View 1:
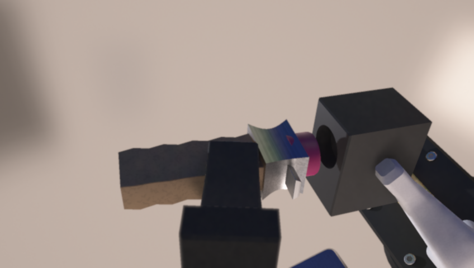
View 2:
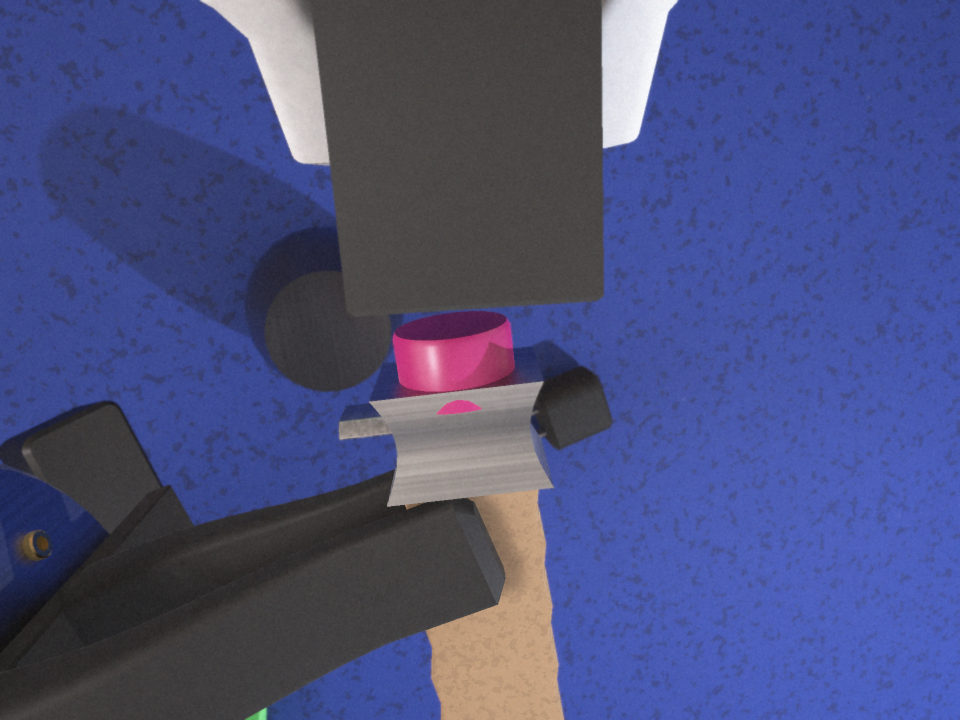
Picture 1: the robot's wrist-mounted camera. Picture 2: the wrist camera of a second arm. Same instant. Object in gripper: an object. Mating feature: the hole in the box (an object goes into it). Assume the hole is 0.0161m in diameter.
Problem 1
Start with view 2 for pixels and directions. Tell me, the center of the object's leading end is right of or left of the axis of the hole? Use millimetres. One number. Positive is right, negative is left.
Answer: -3.5
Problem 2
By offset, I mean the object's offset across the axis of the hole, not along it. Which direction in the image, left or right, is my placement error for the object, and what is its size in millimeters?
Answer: Left, 3.5 mm
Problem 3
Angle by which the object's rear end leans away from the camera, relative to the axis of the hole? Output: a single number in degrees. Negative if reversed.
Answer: -1
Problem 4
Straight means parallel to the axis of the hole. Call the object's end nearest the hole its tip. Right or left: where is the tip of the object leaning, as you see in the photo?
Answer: left
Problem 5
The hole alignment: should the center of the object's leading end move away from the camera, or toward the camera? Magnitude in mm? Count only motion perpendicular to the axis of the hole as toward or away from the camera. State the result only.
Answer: 1.5 mm toward
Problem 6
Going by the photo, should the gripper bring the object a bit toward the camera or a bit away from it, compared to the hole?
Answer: A bit toward the camera, 1.5 mm.
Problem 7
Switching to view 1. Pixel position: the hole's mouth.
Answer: (326, 146)
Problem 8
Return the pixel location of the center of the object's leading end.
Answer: (311, 153)
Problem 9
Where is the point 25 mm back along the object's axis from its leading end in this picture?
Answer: (242, 162)
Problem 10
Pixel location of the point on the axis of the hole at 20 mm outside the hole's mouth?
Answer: (274, 155)
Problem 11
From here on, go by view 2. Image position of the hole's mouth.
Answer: (474, 266)
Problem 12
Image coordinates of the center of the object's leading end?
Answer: (450, 324)
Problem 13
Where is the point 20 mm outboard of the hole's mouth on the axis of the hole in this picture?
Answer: (483, 416)
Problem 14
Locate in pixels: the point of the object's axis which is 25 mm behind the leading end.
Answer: (473, 498)
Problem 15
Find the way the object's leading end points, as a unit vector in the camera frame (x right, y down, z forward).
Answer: [-0.12, -0.95, -0.29]
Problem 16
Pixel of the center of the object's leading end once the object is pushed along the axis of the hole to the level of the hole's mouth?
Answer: (446, 265)
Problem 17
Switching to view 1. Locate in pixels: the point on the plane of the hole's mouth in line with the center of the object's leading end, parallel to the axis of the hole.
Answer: (331, 149)
